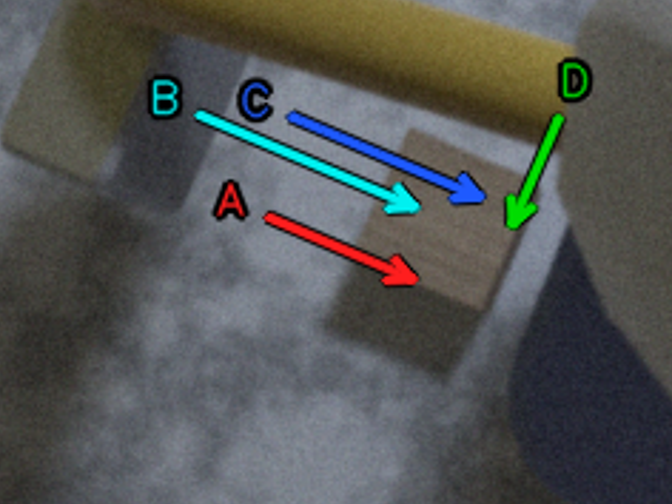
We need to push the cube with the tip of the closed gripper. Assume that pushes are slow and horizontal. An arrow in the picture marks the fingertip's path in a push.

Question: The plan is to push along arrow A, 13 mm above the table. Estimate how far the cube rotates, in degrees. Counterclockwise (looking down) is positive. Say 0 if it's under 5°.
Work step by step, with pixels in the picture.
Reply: The push goes from (269, 217) to (411, 279).
In the picture, it goes mostly right.
The center of mass is at (450, 223).
The push's line passes below the center of mass.
Pushing right, below the center of mass, turns it counterclockwise.
Answer: 37
